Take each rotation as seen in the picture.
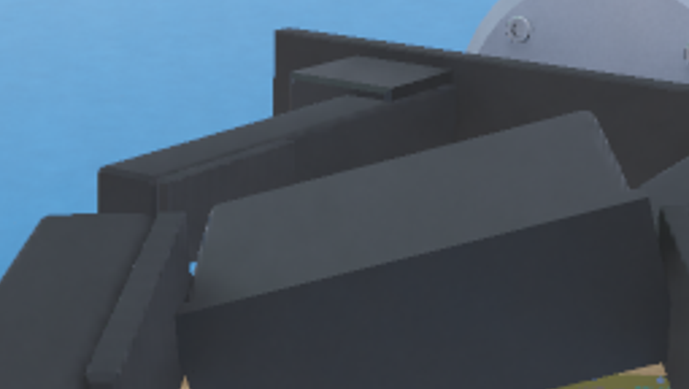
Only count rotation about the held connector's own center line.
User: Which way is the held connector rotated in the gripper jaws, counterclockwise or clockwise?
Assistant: counterclockwise
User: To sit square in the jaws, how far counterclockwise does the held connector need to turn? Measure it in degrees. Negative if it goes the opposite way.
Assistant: -14
